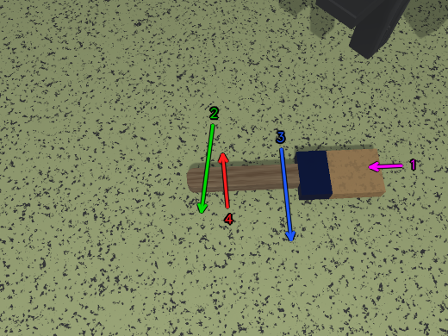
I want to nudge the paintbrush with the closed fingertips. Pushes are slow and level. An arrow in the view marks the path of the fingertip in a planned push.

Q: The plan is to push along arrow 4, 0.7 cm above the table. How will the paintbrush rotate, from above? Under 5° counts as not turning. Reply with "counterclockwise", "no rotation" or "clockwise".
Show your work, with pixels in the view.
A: The push goes from [227, 207] to [222, 154].
In the view, it goes mostly up.
The center of mass is at [299, 175].
The push's line passes left of the center of mass.
Pushing up, left of the center of mass, turns it clockwise.
Answer: clockwise
